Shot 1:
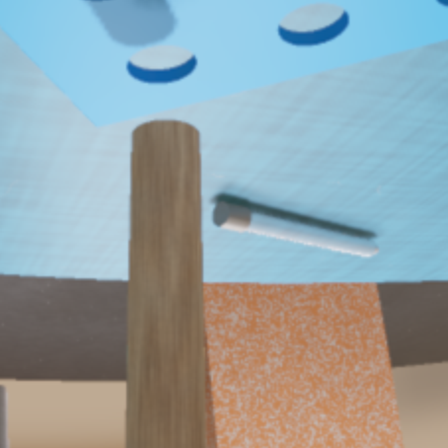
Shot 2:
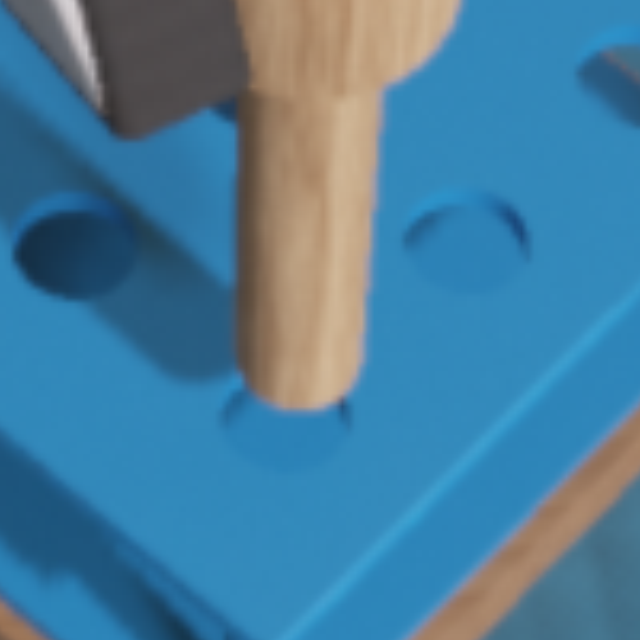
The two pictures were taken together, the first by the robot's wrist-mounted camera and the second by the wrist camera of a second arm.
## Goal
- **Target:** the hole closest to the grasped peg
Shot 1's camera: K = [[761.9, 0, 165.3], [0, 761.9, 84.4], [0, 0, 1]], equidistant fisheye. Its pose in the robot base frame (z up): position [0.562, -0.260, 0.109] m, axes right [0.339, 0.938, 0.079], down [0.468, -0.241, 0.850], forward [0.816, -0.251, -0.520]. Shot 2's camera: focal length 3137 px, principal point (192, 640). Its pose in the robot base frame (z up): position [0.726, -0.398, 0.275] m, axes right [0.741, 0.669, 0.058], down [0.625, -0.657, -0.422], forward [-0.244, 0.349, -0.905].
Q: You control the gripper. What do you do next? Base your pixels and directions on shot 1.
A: Tilt the grasped peg's tail end 5° to the right, pivoting on its tip. Move the grasped peg 1 mm nearer to the camera. Then slide it straight in.

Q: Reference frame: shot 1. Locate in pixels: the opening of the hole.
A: (161, 65)

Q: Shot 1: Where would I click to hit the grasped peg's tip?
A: (165, 135)

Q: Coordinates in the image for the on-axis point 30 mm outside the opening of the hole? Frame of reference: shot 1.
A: (179, 252)

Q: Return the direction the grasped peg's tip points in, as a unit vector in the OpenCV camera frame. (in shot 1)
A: [0.00, -0.85, 0.52]

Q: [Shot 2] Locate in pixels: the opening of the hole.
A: (284, 415)

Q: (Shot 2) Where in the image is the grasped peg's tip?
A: (298, 354)

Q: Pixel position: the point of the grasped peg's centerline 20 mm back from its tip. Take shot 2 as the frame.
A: (303, 226)

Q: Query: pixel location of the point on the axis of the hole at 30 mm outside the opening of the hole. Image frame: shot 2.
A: (318, 220)

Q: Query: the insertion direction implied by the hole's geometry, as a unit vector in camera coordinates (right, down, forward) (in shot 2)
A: [-0.06, 0.42, 0.90]

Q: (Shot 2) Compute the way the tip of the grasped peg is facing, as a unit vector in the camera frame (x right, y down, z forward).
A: [0.01, 0.39, 0.92]

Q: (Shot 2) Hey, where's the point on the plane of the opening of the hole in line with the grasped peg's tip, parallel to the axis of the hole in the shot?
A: (285, 424)

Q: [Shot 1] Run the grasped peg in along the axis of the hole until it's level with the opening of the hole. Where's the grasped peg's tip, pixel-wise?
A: (159, 68)
